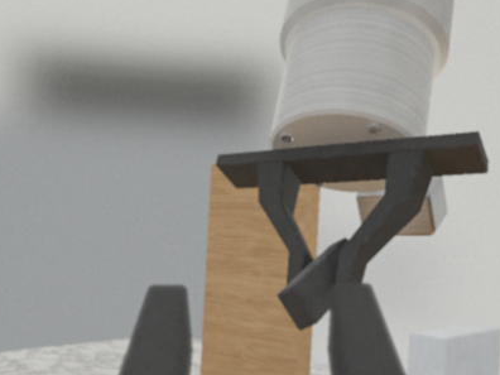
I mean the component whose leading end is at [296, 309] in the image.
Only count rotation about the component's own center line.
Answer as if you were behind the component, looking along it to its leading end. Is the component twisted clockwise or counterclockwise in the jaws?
Clockwise
